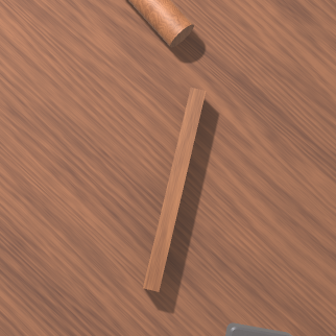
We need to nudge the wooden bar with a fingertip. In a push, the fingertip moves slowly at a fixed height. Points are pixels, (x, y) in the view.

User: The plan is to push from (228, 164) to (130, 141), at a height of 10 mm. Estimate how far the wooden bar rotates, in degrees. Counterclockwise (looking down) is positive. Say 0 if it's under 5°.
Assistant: 43
